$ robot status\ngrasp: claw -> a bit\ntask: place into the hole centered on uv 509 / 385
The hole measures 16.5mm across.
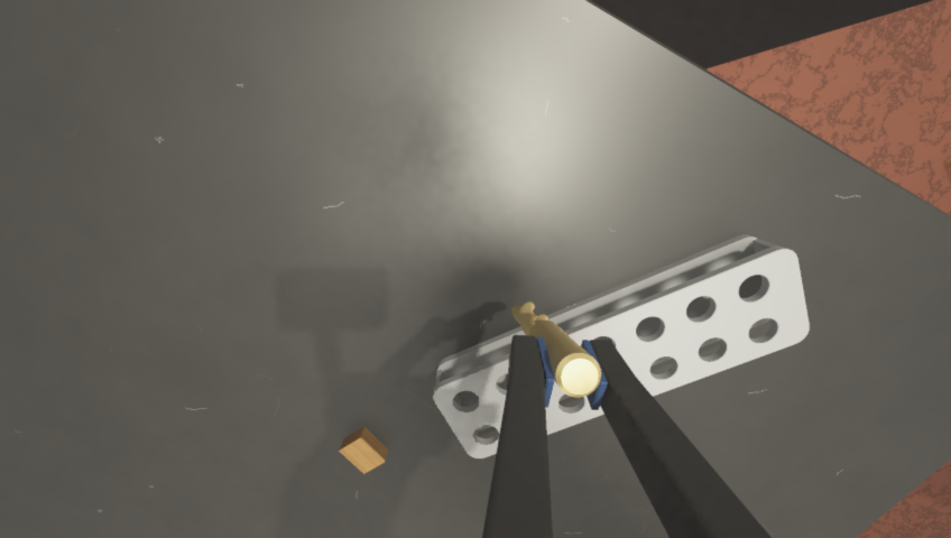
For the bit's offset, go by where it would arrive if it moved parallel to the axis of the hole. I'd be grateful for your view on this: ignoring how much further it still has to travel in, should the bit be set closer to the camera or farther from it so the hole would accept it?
farther
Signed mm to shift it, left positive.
16 mm
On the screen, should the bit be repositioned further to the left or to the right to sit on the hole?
It should be repositioned further to the left.
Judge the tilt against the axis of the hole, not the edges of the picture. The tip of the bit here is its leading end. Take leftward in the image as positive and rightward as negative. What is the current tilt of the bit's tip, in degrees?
4.4°
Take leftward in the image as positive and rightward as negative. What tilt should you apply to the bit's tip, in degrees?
-4.4°
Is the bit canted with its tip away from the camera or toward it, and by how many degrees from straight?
Tip away from the camera, 15.1°
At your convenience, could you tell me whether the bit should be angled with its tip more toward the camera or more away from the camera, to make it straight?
Toward
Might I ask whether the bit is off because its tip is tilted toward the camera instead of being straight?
No
